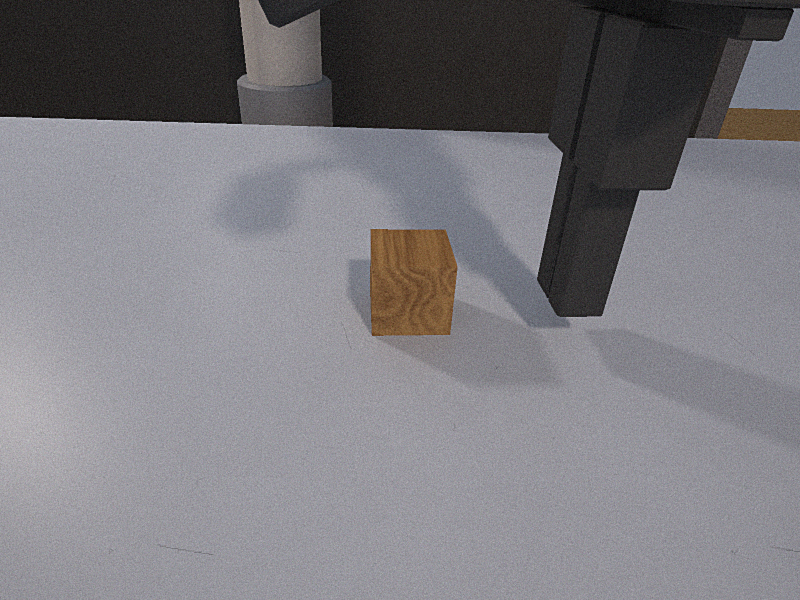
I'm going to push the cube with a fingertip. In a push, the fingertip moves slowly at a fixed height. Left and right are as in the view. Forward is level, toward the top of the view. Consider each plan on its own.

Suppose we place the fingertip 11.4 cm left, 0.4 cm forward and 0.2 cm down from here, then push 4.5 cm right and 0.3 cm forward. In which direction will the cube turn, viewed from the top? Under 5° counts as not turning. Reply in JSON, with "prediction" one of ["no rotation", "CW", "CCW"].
{"prediction": "no rotation"}

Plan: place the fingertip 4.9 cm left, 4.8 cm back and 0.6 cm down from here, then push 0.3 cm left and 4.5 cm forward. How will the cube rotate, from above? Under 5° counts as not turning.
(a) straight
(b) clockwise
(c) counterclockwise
c

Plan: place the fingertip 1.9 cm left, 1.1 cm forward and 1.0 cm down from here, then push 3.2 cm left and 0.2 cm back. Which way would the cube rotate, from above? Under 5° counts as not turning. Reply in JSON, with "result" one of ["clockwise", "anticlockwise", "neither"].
{"result": "neither"}

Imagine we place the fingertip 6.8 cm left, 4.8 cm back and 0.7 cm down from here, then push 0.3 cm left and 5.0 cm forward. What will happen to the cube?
It slides, and turns clockwise by about 30° (seen from above).

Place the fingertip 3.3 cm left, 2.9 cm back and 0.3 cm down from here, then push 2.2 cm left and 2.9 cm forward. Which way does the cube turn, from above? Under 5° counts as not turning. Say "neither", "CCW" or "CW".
CCW

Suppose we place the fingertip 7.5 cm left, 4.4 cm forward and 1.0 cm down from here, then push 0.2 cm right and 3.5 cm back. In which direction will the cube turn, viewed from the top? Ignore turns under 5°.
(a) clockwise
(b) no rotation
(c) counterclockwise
c

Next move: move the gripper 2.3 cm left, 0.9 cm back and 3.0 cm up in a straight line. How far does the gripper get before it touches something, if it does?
All the way
